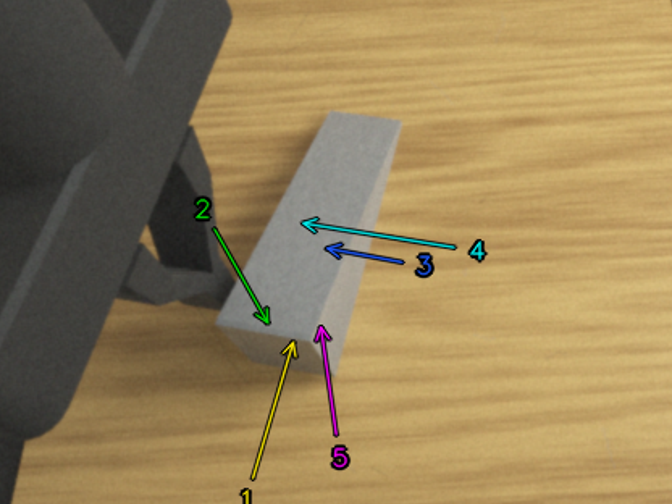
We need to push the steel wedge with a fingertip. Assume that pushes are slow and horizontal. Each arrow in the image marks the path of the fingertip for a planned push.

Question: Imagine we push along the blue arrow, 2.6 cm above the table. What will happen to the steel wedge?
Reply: It slides along with almost no turn.
